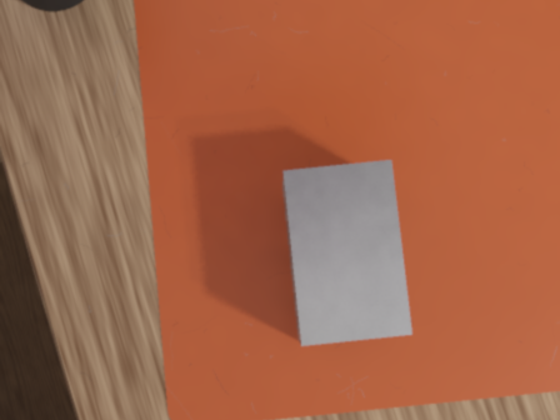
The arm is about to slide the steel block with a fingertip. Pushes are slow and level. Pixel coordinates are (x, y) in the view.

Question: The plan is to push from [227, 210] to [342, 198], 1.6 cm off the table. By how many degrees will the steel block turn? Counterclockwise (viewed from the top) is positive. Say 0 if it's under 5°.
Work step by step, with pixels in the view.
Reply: In the view, it goes mostly right.
The center of mass is at [342, 255].
The push's line passes above the center of mass.
Pushing right, above the center of mass, turns it clockwise.
Answer: -55
